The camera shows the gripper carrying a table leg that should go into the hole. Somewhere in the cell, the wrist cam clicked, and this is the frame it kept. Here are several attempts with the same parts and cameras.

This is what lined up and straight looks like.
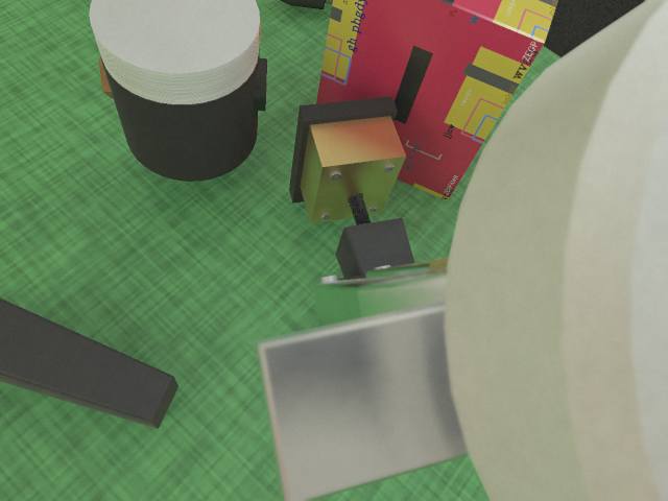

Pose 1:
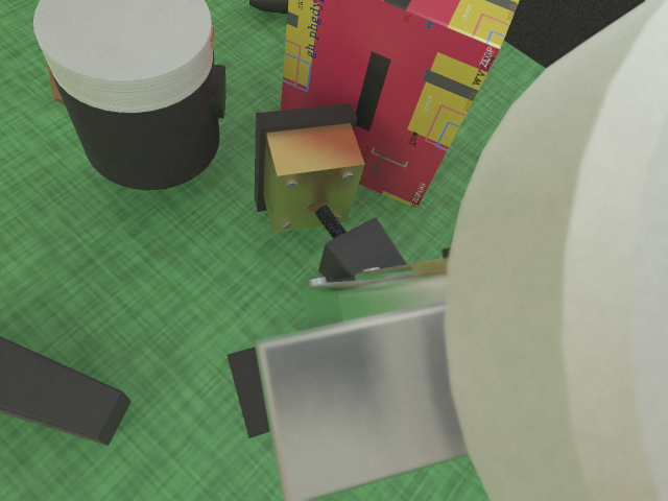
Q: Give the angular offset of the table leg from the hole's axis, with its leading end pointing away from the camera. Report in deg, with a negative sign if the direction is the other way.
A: -4
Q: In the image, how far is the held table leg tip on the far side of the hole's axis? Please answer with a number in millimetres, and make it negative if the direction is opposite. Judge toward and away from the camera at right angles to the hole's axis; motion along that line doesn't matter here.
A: 1.4
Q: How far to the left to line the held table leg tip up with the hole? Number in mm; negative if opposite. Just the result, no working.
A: 1.5
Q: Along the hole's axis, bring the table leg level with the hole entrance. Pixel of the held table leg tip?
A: (320, 207)
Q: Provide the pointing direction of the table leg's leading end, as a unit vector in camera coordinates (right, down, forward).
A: [-0.55, -0.77, 0.33]

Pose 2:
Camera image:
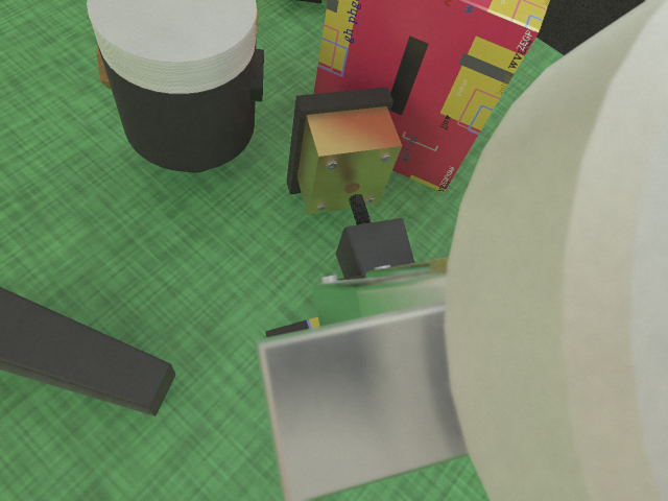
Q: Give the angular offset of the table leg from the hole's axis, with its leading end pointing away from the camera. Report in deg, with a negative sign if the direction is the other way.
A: -1
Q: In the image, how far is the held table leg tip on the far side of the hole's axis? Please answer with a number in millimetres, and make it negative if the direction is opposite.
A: 0.2
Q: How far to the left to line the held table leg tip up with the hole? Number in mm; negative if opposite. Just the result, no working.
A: 0.3
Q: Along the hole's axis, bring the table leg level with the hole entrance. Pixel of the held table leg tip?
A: (352, 188)
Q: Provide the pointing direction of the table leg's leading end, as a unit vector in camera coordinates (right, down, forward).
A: [-0.25, -0.88, 0.40]

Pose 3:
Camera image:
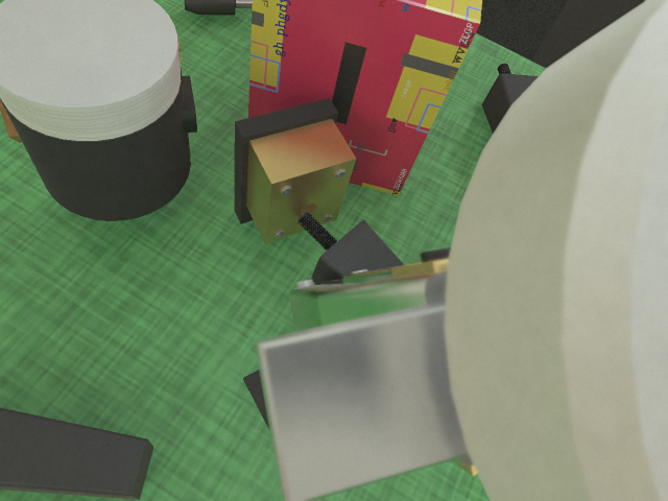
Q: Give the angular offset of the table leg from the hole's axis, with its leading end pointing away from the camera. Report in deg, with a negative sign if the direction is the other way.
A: -11
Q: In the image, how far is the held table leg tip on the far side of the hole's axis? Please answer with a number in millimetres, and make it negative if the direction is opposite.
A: 1.4
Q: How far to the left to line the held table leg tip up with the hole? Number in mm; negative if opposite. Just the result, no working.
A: -3.2
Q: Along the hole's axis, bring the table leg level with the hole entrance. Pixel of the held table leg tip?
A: (301, 214)
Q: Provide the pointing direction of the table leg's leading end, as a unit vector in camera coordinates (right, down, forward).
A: [-0.70, -0.69, 0.17]

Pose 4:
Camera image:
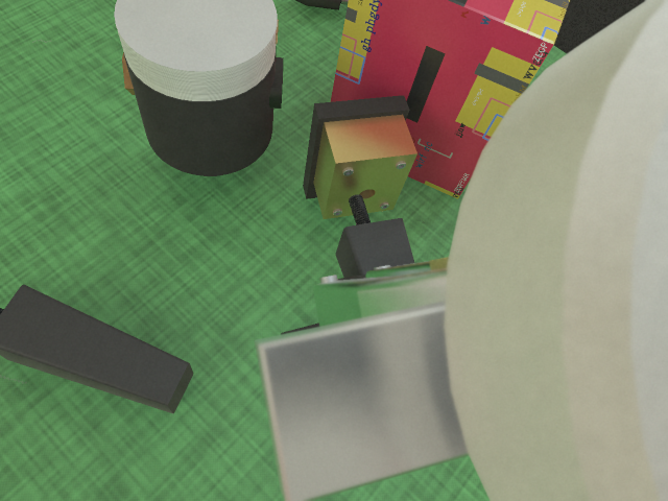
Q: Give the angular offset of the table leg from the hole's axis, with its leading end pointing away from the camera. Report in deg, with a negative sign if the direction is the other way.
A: 0
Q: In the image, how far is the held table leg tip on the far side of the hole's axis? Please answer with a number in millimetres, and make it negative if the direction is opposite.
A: -5.1
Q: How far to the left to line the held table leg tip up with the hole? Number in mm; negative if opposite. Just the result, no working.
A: -5.1
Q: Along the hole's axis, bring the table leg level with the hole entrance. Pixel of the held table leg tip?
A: (353, 191)
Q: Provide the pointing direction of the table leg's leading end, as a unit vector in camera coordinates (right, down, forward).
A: [-0.26, -0.87, 0.41]

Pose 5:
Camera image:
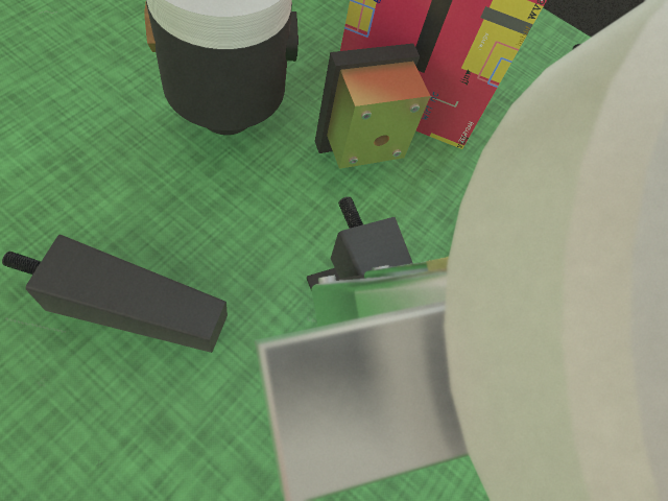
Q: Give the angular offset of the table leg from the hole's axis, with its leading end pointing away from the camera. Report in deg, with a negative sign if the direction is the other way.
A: -1
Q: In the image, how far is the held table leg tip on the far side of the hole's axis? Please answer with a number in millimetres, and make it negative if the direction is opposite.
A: -9.8
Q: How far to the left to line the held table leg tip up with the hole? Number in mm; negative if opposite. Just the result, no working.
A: -23.1
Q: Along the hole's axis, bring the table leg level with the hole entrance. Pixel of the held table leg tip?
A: (326, 149)
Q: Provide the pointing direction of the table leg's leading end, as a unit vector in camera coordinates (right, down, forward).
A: [-0.35, -0.85, 0.39]

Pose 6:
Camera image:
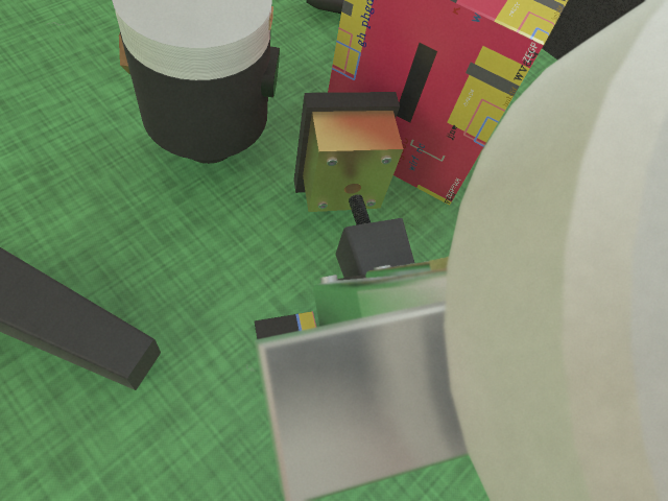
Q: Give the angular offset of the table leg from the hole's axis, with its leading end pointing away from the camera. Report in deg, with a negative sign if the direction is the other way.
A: -3
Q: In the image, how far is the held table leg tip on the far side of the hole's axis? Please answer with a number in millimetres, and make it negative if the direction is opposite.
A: -1.5
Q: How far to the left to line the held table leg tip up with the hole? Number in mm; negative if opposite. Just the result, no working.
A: 0.2
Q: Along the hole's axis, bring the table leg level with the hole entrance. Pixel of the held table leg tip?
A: (352, 186)
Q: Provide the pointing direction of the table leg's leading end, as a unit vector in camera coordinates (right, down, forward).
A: [-0.26, -0.87, 0.41]

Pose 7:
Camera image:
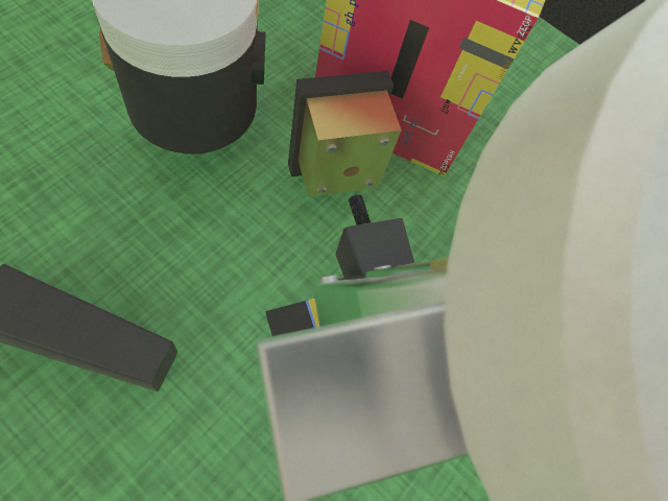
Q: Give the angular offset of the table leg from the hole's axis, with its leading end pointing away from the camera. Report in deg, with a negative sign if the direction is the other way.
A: 2
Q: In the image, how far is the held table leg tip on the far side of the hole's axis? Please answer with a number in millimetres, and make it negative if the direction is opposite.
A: 0.7
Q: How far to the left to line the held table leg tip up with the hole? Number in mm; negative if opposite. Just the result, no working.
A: -1.6
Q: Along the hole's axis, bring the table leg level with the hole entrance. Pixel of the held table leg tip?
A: (347, 173)
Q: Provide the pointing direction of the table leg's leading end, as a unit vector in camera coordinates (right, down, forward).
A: [-0.26, -0.87, 0.41]
